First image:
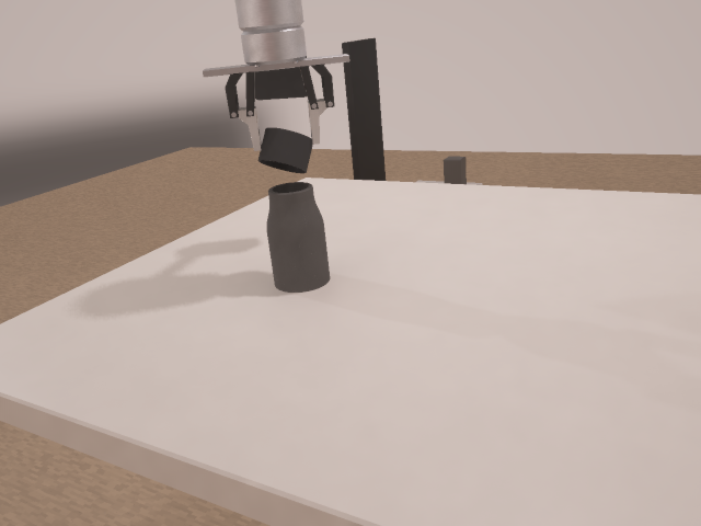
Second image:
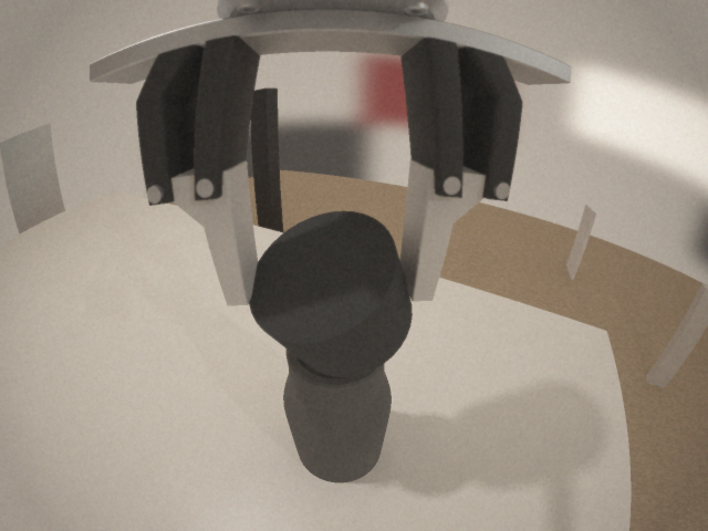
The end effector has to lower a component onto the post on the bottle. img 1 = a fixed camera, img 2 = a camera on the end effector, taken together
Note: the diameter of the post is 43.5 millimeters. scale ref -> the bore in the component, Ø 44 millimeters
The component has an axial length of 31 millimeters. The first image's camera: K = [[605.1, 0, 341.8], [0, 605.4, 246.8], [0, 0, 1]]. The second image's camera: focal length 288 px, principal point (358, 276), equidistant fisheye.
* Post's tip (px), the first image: (290, 187)
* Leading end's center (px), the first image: (282, 166)
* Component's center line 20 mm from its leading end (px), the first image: (287, 146)
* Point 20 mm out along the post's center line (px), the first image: (287, 167)
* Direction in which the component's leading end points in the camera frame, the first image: [-0.23, 0.97, -0.03]
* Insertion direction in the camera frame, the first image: [0.10, 0.93, 0.35]
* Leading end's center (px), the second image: (349, 316)
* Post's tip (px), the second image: (335, 346)
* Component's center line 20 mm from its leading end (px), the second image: (329, 287)
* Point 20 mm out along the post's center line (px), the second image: (335, 310)
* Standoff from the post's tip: 20.2 mm
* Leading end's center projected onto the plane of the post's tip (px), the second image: (348, 353)
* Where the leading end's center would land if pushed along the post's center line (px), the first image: (284, 187)
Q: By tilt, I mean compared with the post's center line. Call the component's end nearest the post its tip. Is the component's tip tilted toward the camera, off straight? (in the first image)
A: Yes.
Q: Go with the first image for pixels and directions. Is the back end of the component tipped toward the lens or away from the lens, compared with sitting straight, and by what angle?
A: Away from the lens, 21°
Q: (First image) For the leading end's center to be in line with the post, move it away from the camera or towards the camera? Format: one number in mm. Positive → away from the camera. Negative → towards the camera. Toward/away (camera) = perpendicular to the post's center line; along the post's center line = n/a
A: -4.5
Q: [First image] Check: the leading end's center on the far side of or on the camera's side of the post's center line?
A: Far side
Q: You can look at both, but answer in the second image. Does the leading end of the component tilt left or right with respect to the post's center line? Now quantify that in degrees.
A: 19° right
